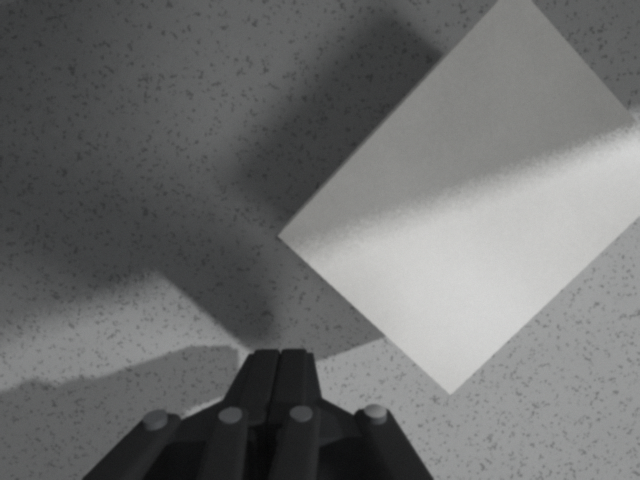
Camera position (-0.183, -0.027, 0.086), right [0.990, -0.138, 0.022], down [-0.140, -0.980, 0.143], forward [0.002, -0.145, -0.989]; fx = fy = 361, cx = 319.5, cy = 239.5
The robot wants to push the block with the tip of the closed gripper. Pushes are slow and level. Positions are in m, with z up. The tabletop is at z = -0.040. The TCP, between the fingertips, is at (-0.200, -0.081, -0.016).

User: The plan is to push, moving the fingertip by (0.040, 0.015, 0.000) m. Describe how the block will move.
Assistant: It slides, and turns counterclockwise by about 20° (seen from above).

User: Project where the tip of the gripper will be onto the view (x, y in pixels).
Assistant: (409, 311)

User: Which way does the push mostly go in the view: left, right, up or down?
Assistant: right

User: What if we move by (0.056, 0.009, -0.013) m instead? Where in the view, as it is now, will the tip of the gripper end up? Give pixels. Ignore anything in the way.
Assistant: (447, 307)

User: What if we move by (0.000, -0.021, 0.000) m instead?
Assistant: (292, 440)
